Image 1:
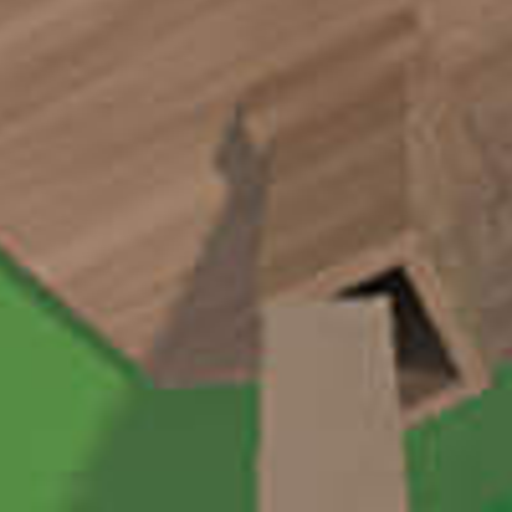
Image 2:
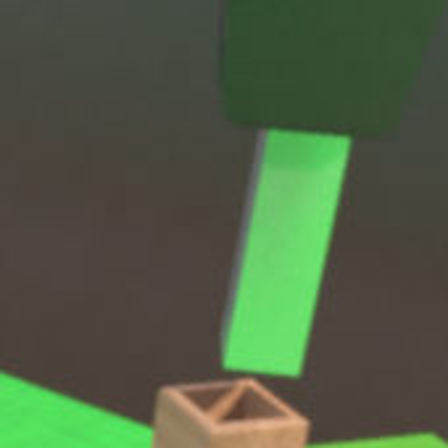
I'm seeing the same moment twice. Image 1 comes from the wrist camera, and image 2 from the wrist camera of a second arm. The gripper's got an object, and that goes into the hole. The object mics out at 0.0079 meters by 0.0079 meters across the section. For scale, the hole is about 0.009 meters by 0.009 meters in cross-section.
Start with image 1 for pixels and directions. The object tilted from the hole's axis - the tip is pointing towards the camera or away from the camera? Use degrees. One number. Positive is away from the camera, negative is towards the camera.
1
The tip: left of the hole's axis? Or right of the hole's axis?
Left
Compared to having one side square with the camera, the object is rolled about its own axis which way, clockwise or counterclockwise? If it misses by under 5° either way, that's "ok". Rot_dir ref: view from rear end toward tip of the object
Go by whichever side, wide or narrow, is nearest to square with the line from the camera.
ok
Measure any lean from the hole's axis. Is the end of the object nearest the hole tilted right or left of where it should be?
left
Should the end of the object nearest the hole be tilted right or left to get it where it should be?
right
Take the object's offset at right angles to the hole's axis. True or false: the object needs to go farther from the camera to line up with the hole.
True
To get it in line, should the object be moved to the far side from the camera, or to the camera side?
To the far side from the camera, 2.1 mm.
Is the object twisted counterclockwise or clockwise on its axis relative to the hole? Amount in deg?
Clockwise, 26°
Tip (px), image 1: (328, 362)
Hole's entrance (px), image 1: (373, 351)
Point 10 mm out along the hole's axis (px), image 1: (373, 452)
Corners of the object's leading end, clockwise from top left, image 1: (264, 302), (388, 297), (392, 421), (268, 426)
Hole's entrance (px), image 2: (232, 403)
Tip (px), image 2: (258, 356)
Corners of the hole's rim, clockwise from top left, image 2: (177, 390), (248, 384), (290, 416), (216, 423)
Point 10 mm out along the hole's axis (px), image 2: (247, 317)
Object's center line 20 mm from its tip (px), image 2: (294, 179)
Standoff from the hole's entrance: 4.7 mm
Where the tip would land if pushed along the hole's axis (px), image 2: (251, 395)
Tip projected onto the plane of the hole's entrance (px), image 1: (330, 318)
